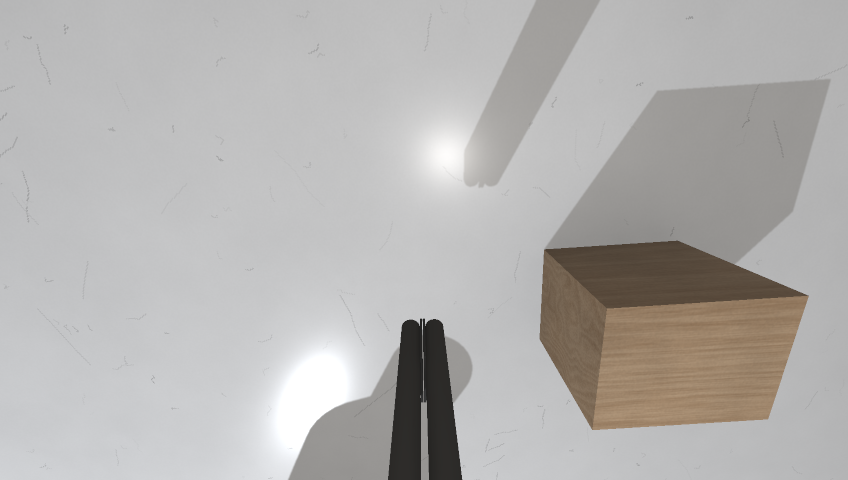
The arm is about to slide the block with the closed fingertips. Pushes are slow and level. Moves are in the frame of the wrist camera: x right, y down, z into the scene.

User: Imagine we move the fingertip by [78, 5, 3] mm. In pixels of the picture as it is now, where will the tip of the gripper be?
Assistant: [656, 350]

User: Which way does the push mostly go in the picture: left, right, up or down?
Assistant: right

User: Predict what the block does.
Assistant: It slides along with almost no turn.

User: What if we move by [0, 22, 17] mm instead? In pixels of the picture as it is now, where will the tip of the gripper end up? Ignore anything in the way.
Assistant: [422, 383]

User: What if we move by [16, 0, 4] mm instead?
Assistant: [470, 336]
